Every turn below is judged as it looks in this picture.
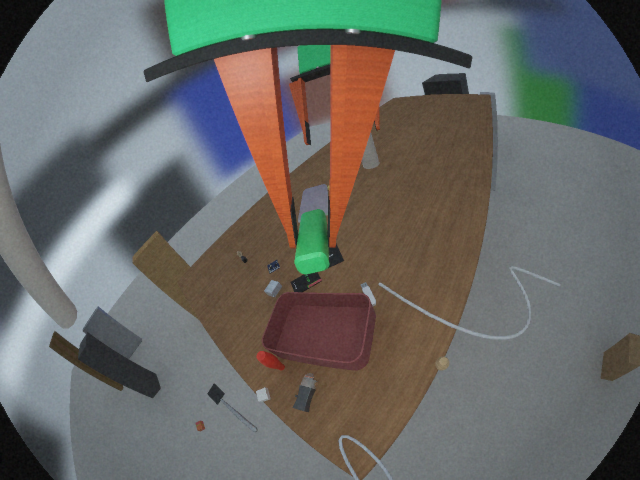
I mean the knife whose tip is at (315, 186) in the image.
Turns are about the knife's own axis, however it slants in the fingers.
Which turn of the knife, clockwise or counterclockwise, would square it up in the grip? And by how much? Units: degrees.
clockwise, 15°
